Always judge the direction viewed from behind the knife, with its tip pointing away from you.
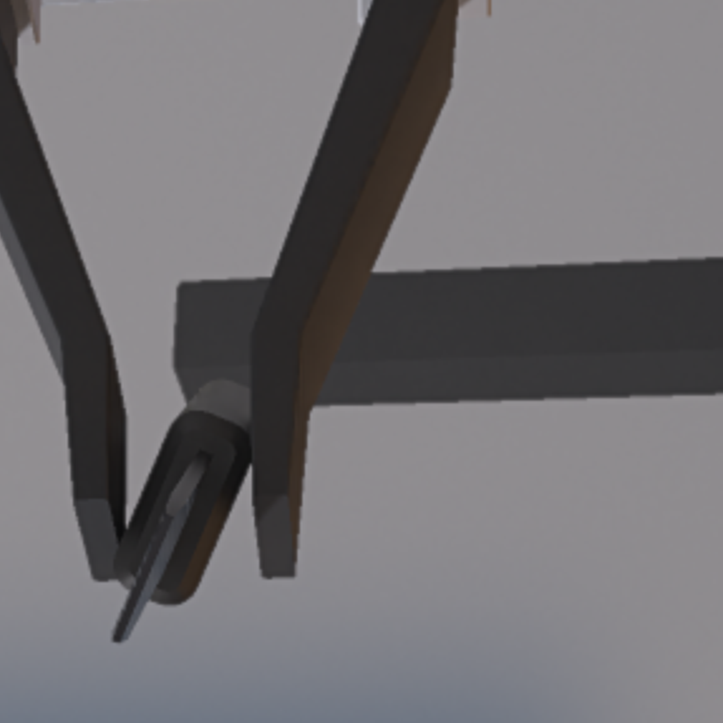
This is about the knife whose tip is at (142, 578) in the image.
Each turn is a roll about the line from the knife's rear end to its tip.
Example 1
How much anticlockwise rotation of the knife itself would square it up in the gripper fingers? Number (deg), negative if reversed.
-25
